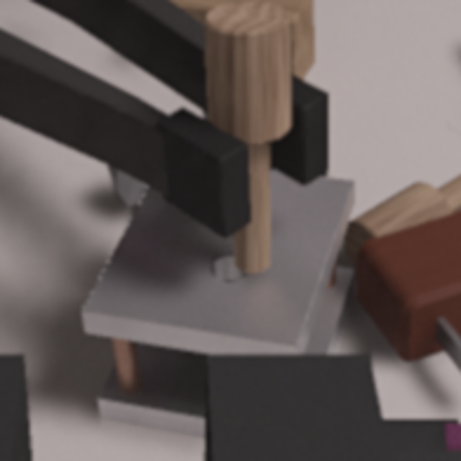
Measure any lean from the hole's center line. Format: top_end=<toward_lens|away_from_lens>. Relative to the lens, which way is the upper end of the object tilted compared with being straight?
top_end=away_from_lens

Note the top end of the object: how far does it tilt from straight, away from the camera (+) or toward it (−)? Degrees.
8°

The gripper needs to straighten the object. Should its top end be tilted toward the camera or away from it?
toward

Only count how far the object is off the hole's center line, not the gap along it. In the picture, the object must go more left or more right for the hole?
More left

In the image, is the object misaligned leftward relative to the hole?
No

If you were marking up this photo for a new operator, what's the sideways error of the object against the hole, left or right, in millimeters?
Right, 4.6 mm

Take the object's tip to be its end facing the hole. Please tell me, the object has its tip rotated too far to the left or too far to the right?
Too far to the left.
